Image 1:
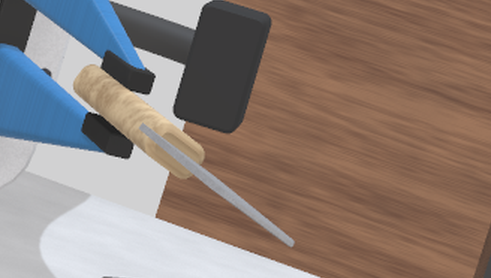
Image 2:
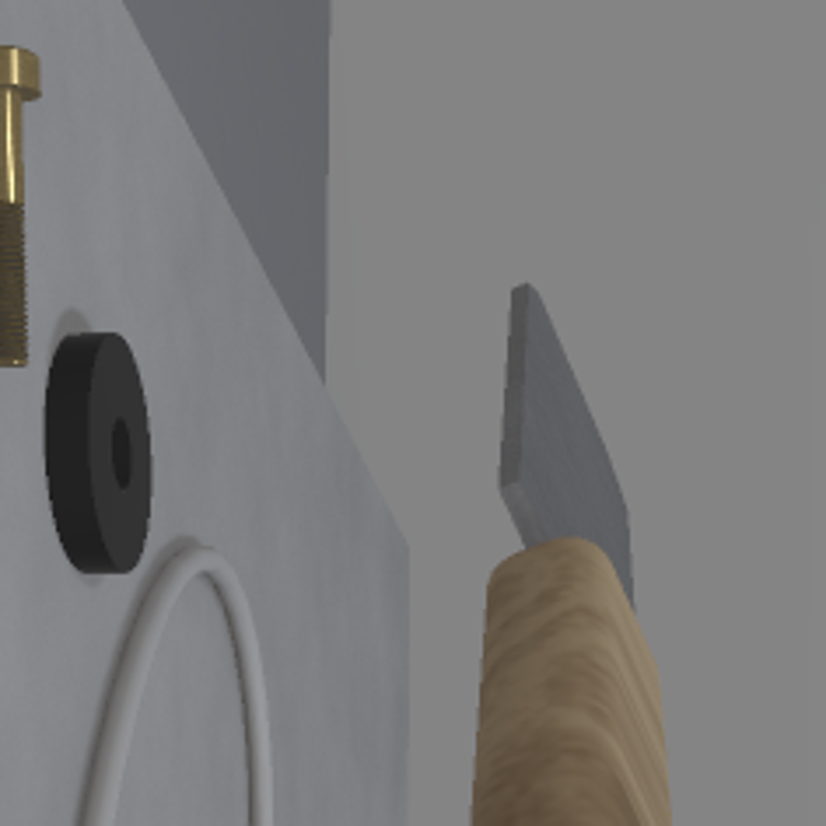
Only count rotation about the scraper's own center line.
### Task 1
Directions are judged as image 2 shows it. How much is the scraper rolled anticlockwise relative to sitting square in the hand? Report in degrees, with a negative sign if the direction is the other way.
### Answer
21
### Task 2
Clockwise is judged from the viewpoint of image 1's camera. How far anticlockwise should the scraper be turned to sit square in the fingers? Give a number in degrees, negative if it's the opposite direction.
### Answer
21
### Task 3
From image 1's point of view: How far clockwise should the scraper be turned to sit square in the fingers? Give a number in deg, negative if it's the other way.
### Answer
-21
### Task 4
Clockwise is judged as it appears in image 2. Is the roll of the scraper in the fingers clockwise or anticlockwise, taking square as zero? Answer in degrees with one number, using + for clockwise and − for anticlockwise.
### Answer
-21
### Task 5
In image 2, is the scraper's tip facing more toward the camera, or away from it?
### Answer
Away
